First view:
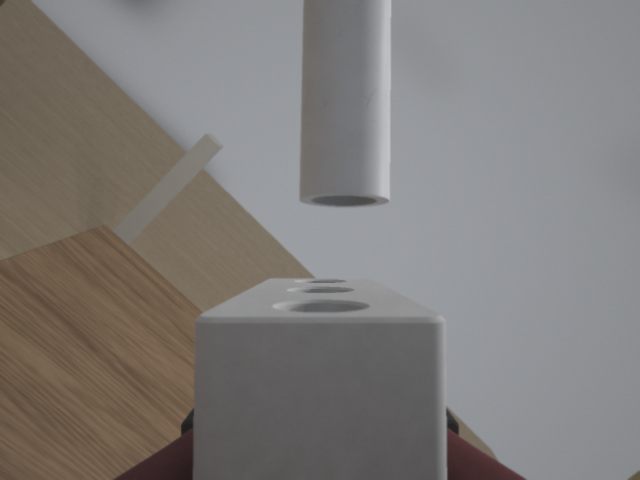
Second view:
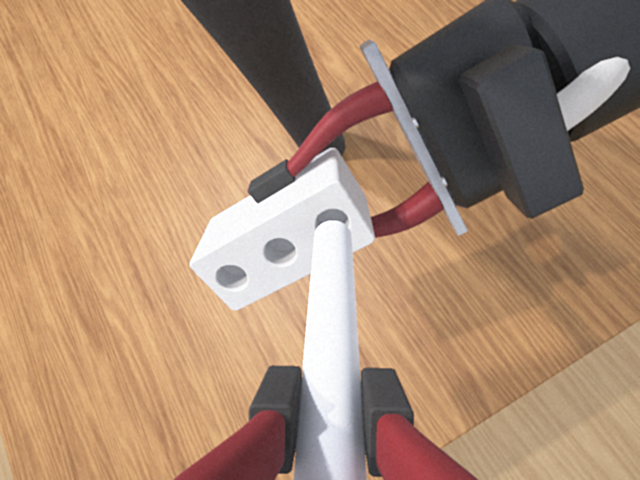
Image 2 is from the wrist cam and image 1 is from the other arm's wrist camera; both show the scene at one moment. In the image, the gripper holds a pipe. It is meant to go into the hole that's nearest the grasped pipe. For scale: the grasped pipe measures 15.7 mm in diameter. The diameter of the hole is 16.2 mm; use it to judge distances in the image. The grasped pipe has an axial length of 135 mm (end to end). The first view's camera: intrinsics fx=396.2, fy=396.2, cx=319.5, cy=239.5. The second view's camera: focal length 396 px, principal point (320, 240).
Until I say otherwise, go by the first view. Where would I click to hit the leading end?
(344, 201)

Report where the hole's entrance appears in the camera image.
(321, 305)

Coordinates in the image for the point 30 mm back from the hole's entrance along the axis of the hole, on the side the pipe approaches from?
(321, 140)

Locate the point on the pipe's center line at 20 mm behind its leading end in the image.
(345, 90)

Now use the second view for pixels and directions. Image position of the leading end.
(333, 236)

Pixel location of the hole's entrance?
(332, 224)

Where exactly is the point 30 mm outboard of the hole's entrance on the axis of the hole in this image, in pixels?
(334, 261)

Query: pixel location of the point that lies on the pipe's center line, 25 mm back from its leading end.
(332, 271)

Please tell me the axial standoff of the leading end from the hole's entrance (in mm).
18.5

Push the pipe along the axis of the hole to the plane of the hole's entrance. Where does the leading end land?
(332, 216)

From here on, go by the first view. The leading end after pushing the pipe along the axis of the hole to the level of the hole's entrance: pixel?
(344, 307)

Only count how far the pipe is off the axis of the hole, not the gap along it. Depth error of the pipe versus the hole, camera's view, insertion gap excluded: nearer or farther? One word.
nearer

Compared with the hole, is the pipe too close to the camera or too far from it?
Too close

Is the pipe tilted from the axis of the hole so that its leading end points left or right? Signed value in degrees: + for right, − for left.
-0.9

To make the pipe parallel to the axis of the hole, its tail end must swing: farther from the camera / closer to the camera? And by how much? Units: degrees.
1.6° closer

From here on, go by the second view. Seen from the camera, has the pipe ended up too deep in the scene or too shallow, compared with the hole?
Too shallow
